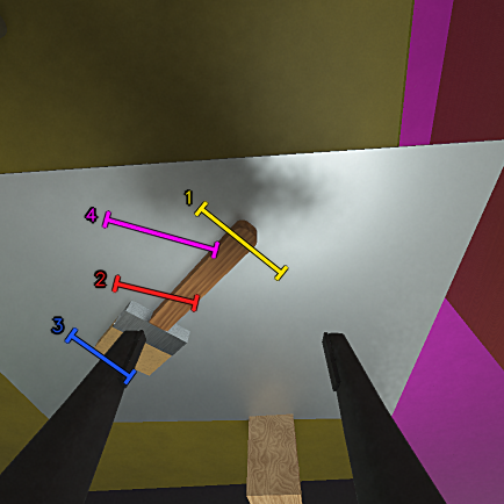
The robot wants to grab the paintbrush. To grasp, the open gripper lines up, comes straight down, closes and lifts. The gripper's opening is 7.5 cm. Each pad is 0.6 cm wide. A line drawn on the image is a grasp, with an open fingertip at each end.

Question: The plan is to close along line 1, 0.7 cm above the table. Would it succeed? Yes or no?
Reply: Yes
